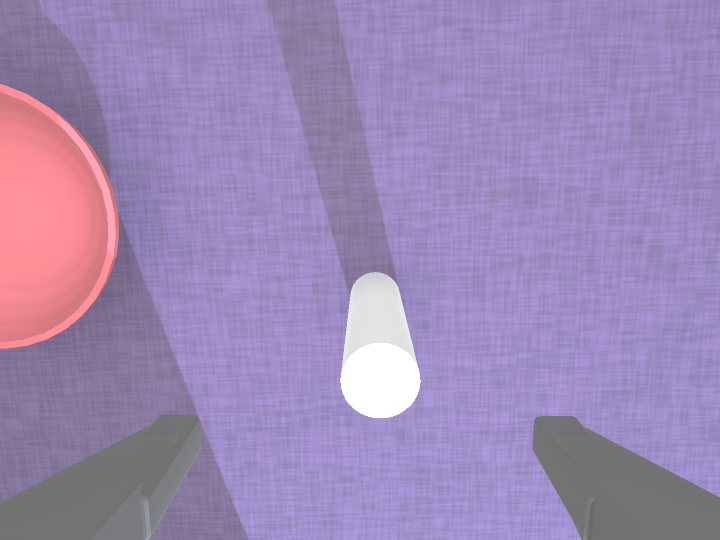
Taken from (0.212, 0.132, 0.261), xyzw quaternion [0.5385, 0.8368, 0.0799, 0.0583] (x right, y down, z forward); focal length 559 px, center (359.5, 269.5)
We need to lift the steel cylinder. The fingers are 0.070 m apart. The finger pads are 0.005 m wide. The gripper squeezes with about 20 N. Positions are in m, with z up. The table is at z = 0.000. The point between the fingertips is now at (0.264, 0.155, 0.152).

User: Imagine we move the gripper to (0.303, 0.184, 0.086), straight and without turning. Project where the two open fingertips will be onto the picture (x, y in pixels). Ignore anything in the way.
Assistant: (293, 468) and (497, 469)

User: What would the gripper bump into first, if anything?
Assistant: Nothing
